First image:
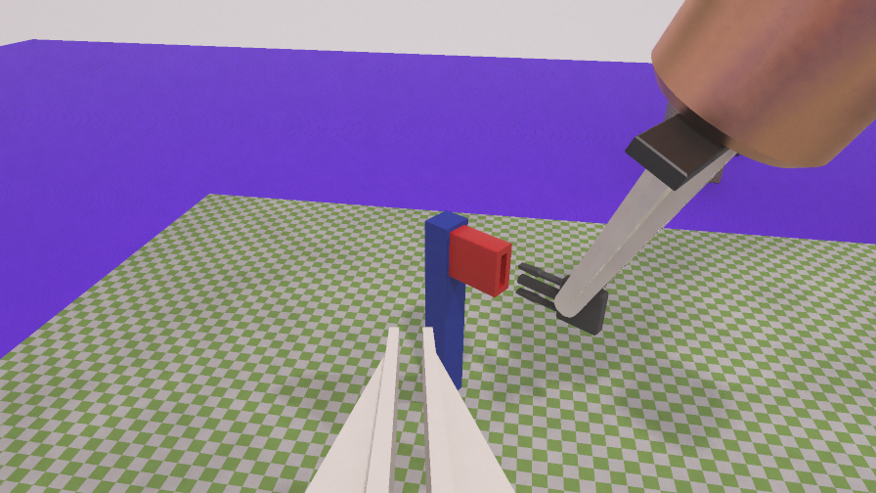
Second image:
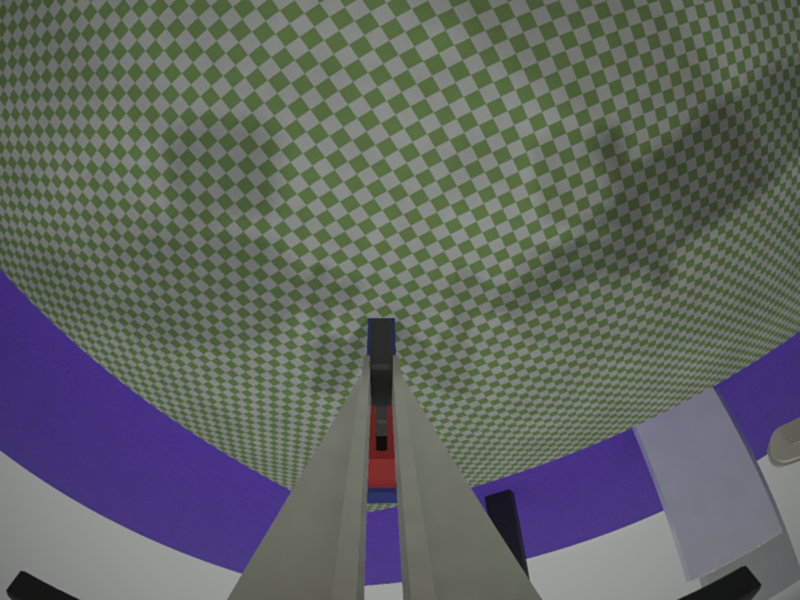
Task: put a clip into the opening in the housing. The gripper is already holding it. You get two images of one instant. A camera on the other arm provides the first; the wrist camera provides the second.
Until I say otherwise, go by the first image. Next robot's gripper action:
It's lined up and straight, so guide it straight in.
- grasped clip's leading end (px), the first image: [519, 277]
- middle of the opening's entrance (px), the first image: [503, 270]
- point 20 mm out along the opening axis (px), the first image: [536, 285]
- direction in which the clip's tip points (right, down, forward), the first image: [-0.75, -0.33, 0.58]
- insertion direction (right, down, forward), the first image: [-0.75, -0.33, 0.58]
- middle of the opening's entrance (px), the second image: [381, 430]
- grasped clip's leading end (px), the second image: [381, 418]
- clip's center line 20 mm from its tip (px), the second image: [381, 388]
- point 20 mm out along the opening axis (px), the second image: [381, 404]
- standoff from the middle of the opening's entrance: 10 mm
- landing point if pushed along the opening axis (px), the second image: [381, 430]
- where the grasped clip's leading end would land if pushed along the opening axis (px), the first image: [503, 270]
